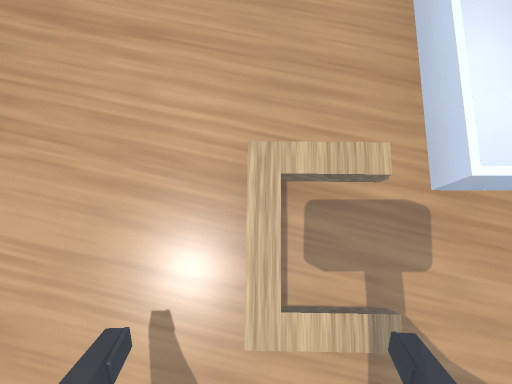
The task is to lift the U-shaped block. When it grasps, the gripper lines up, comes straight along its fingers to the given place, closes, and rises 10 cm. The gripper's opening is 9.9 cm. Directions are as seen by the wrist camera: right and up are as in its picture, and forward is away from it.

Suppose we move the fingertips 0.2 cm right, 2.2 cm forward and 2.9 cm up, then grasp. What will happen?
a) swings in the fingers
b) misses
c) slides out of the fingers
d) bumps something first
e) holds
e

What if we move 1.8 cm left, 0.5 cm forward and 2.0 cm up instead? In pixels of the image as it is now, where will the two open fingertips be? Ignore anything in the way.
(89, 280) and (337, 284)

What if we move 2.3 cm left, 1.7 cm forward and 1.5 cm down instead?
(93, 354) and (320, 358)
